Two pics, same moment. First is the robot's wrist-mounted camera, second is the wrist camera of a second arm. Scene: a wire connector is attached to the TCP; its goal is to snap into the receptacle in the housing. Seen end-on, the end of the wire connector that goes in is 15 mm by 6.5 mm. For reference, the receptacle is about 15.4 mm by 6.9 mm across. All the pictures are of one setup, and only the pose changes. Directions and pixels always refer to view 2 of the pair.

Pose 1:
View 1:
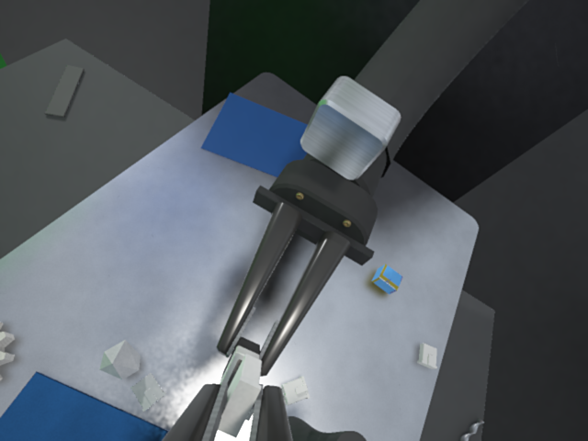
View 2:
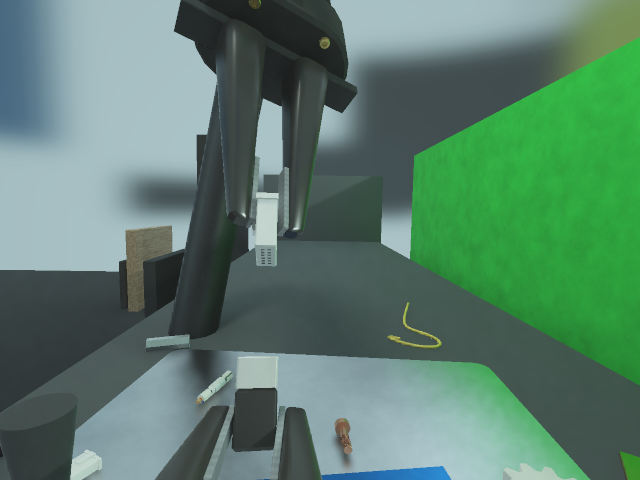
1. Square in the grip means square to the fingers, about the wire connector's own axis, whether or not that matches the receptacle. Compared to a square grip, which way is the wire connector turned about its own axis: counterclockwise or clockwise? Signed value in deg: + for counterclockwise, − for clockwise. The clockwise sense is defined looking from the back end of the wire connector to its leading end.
-24
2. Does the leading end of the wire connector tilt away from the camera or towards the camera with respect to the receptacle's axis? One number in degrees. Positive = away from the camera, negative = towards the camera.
-7
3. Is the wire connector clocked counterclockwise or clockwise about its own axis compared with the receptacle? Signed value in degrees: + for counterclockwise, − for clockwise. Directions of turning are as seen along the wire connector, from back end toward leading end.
-1
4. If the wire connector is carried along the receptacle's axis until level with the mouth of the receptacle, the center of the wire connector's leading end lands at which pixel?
(262, 355)
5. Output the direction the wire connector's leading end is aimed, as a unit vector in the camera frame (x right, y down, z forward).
[0.04, 0.88, -0.47]
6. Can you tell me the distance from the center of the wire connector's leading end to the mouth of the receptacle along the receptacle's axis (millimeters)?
29.4 mm

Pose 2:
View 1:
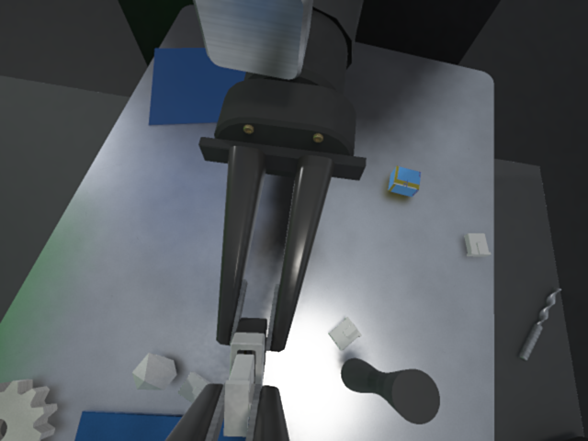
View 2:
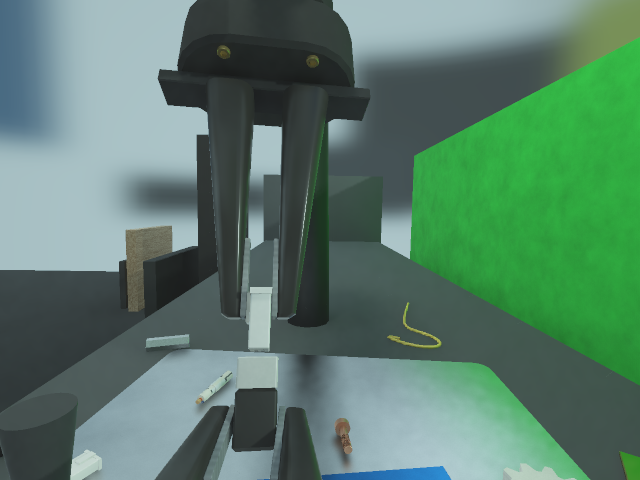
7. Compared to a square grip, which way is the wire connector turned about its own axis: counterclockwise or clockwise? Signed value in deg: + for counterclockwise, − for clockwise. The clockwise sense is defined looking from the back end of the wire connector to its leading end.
0
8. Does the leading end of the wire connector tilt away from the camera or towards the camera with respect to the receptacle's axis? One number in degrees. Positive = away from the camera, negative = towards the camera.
0
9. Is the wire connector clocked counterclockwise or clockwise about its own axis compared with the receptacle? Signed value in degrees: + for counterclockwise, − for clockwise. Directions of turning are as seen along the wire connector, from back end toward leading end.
0
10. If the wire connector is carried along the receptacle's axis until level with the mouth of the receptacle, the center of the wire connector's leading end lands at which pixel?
(258, 358)
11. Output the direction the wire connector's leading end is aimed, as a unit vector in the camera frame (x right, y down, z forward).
[0.02, 0.93, -0.37]
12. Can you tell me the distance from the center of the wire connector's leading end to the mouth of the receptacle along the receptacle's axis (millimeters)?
2.4 mm

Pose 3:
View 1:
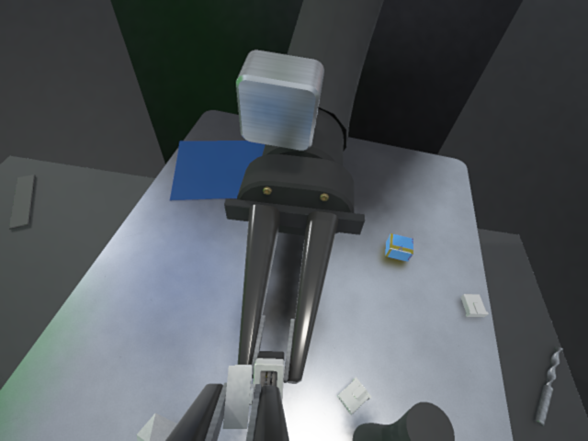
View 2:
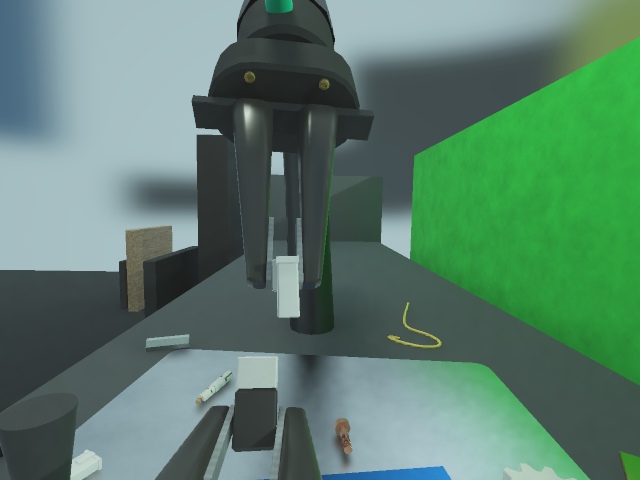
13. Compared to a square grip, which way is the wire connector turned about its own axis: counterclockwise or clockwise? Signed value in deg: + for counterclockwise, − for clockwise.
0
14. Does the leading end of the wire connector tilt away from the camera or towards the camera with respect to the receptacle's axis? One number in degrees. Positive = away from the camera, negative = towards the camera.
+10
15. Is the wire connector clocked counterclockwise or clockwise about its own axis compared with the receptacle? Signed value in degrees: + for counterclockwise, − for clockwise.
0
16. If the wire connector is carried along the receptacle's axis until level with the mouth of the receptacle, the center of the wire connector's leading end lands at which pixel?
(287, 356)
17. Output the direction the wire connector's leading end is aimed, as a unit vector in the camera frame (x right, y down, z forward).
[0.05, 0.98, -0.19]
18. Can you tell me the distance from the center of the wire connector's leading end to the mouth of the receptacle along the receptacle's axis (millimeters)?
12.2 mm

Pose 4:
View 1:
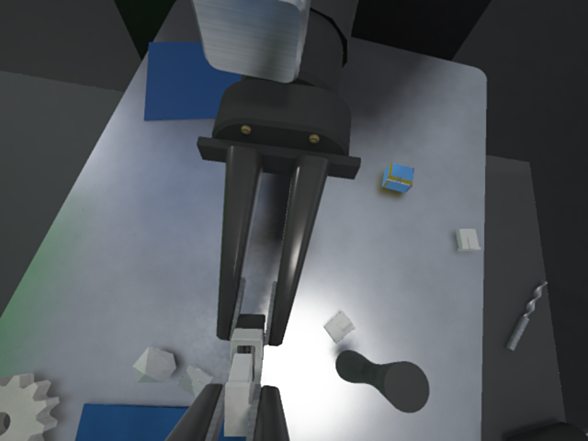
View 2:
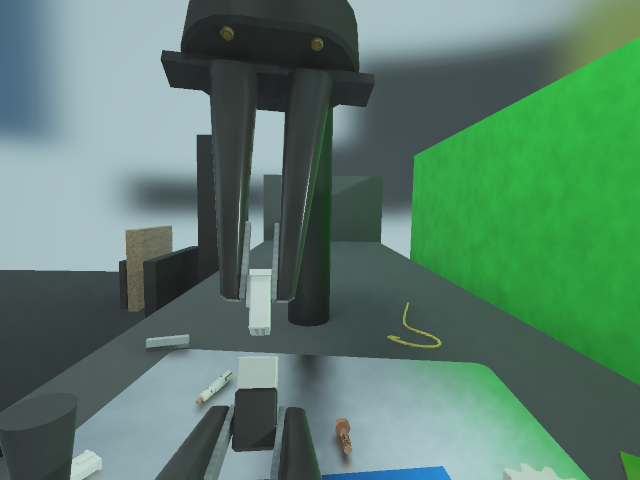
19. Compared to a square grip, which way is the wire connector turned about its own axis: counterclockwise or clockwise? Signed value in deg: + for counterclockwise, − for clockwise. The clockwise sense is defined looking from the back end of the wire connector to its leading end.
0
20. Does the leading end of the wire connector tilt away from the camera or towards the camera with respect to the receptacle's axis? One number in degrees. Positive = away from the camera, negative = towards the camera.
-2
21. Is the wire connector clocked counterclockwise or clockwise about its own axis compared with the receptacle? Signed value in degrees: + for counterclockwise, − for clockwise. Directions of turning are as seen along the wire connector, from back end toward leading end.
0
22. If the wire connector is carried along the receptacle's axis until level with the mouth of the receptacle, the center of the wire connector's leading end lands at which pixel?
(258, 357)
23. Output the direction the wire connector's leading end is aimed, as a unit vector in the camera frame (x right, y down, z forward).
[0.05, 0.92, -0.39]
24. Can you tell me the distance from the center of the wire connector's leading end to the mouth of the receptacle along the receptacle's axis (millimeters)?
7.9 mm

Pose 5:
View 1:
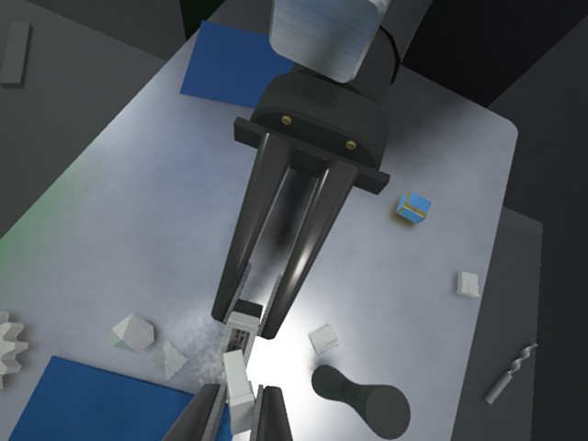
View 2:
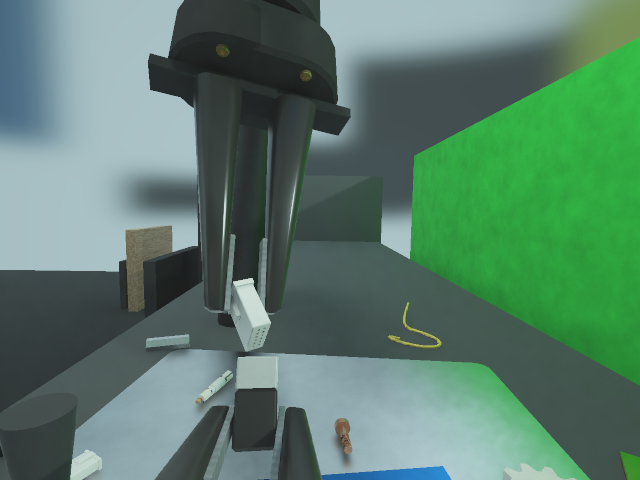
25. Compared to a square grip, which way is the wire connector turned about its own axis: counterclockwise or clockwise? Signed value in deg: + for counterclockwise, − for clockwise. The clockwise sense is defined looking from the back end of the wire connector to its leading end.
-2
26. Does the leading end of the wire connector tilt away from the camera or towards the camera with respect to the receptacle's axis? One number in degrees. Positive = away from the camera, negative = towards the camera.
-22
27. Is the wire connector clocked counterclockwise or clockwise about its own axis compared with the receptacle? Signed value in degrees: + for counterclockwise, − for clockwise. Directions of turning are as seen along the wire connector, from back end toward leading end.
+16
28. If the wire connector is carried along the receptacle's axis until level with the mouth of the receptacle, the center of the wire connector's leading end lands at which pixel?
(257, 358)
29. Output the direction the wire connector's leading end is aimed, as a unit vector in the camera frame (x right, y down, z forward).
[0.47, 0.68, -0.56]
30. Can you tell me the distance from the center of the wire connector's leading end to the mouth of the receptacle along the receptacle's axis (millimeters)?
6.4 mm

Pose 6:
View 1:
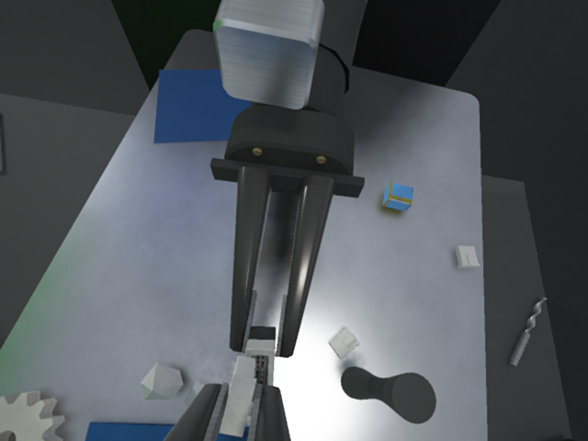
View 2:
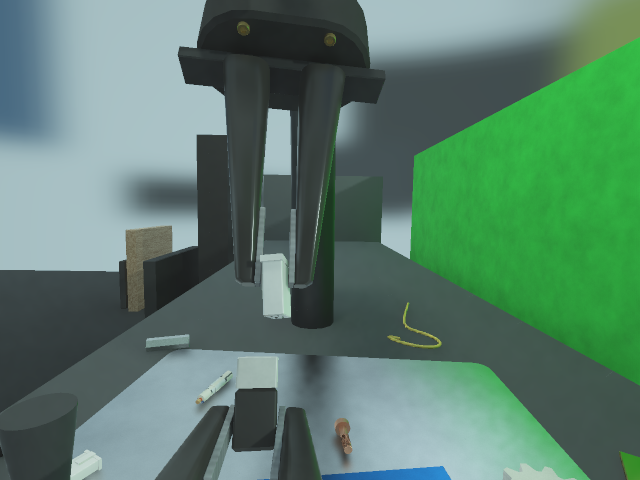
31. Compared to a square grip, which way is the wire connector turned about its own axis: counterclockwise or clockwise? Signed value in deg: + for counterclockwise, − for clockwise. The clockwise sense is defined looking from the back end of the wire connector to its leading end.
-12
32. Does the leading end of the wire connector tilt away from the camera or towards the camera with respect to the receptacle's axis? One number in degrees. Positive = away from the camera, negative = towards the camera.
+5
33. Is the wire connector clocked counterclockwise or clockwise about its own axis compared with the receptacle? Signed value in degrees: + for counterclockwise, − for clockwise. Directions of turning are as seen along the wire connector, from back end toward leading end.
-12
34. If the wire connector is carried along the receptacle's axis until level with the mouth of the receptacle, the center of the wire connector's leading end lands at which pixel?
(277, 357)
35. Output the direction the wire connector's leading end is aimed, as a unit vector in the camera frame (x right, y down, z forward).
[0.07, 0.96, -0.28]
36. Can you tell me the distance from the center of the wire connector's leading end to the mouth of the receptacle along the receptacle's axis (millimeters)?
12.1 mm
